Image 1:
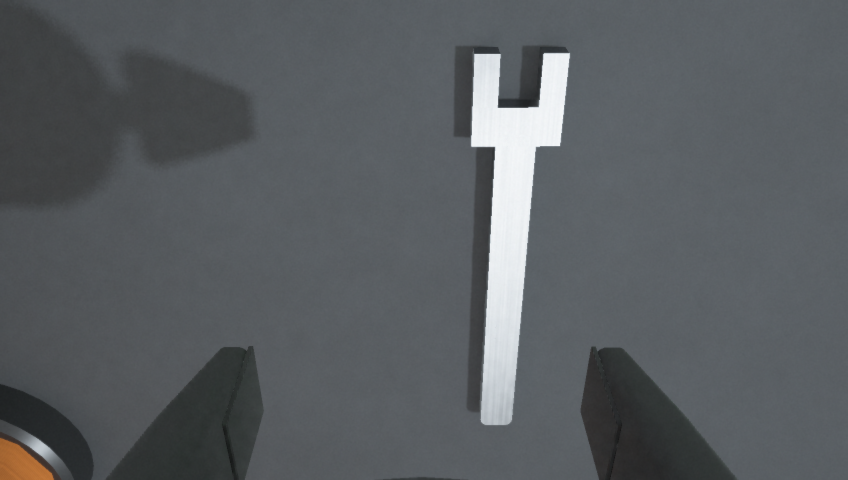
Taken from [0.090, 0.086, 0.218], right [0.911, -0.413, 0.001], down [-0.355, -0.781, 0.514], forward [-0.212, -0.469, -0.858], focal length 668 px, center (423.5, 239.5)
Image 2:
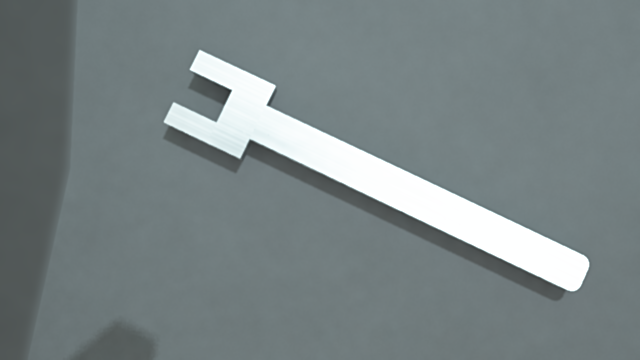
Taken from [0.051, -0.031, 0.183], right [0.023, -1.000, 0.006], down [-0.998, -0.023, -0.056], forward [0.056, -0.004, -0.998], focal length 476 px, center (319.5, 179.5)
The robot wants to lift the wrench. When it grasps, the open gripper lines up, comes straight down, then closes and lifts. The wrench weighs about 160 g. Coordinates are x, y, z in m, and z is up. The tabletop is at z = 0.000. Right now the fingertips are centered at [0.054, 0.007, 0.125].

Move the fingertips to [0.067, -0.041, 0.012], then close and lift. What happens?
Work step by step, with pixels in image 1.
Open fingertips: [424, 243] and [593, 243]
Their height above the table: 0.012 m
Way in: clear.
Between the pads: nothing. They close 0.004 m short of it.
Answer: The fingers miss it, and close on air.
